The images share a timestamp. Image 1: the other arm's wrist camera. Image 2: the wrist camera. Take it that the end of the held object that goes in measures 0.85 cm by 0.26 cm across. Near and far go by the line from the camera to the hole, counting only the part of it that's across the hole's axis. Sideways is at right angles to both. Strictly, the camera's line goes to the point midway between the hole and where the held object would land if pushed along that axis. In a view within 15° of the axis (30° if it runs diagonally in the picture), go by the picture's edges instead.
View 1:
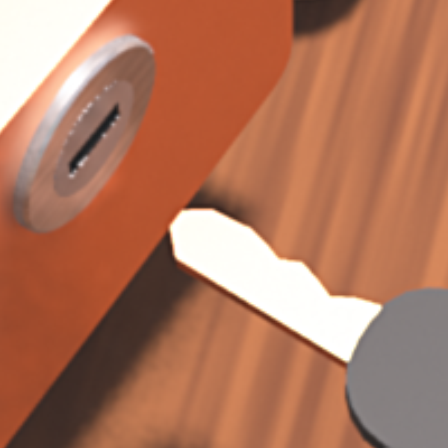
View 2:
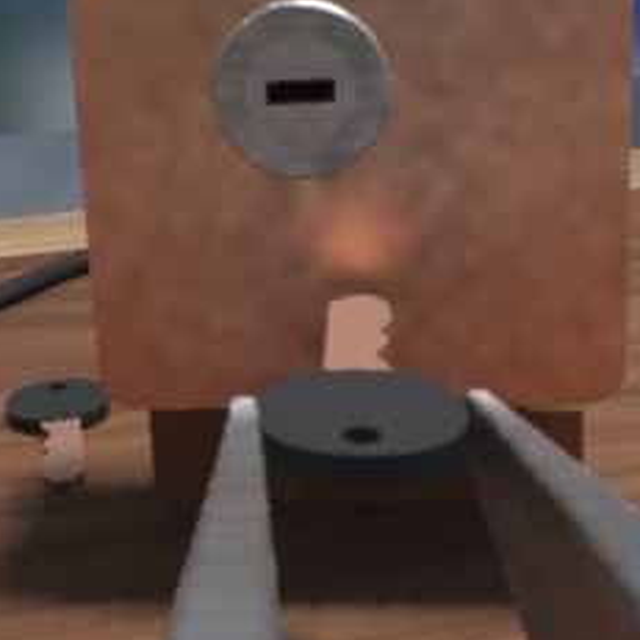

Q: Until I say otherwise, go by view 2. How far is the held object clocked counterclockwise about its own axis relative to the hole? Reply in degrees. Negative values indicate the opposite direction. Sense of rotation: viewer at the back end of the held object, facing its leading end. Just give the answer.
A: -2
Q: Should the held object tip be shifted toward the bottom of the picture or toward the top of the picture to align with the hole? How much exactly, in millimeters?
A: Up, 27.9 mm
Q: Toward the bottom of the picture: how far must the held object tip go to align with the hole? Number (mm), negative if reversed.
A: -27.9
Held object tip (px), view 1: (177, 223)
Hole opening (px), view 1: (94, 138)
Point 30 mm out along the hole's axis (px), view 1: (324, 275)
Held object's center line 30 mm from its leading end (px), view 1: (384, 348)
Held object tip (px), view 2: (362, 304)
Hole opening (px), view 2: (300, 91)
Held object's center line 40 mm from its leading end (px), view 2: (361, 433)
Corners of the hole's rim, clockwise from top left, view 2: (265, 81), (334, 78), (335, 102), (266, 105)
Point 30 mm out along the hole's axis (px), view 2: (286, 135)
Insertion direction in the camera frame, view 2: [0.10, -0.24, 0.97]
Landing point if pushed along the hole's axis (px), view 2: (362, 294)
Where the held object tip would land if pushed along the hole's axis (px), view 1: (147, 206)
